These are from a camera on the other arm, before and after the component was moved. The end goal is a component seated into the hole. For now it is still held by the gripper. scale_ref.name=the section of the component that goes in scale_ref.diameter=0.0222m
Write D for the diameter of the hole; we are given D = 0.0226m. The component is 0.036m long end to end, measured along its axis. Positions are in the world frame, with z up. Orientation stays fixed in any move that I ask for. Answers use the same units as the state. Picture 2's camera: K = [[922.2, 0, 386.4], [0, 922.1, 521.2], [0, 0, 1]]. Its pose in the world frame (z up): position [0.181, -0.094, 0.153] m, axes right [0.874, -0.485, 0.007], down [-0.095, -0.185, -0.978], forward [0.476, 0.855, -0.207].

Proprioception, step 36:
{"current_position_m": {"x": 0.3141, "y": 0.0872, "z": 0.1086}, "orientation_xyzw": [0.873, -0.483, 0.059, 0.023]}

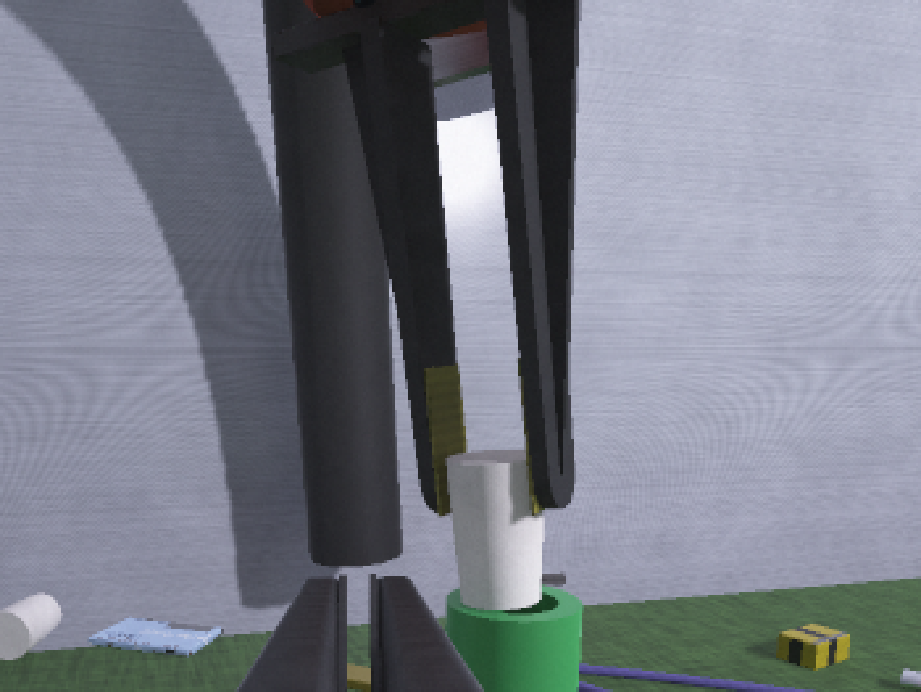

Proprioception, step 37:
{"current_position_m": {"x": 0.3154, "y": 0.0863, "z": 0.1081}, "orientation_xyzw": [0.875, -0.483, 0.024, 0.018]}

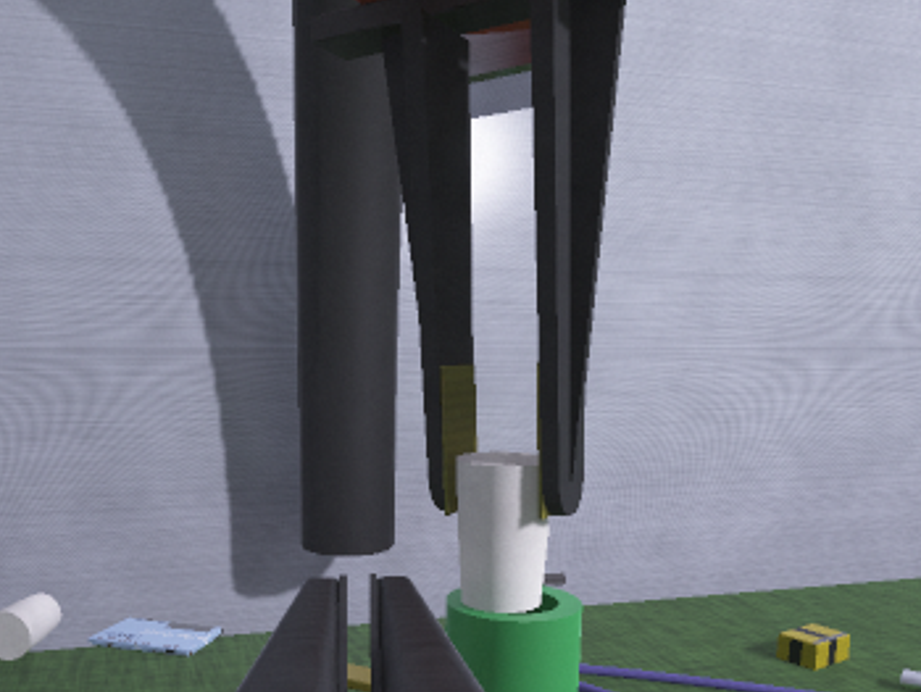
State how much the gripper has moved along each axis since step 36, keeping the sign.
{"x": 0.0013, "y": -0.0009, "z": -0.0005}
